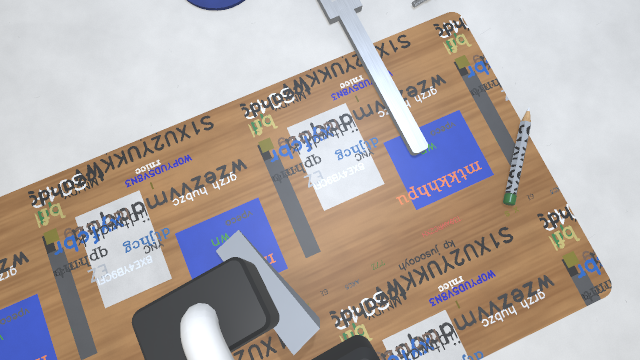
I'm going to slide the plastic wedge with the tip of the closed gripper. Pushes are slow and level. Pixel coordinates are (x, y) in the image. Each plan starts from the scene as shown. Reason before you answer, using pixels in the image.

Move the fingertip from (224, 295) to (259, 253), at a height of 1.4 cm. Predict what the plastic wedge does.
Center of mass: (277, 299)
Looking along the push, its line passes 3.6 cm left of the center of mass.
Pushing on the left turns it clockwise.
Answer: It slides, and turns clockwise by about 40° (seen from above).

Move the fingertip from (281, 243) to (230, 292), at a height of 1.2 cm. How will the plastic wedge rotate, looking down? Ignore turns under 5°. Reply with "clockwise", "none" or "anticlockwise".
Center of mass: (277, 299)
Looking along the push, its line passes 3.2 cm right of the center of mass.
Pushing on the right turns it counterclockwise.
Answer: anticlockwise

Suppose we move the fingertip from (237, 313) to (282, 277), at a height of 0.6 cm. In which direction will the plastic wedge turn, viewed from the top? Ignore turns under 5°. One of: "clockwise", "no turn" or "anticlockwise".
Center of mass: (277, 299)
Looking along the push, its line passes 1.2 cm left of the center of mass.
Pushing on the left turns it clockwise.
Answer: clockwise

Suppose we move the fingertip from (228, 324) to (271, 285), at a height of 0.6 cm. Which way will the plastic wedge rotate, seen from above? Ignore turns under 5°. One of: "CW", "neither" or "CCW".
Center of mass: (277, 299)
Looking along the push, its line passes 1.2 cm left of the center of mass.
Pushing on the left turns it clockwise.
Answer: CW
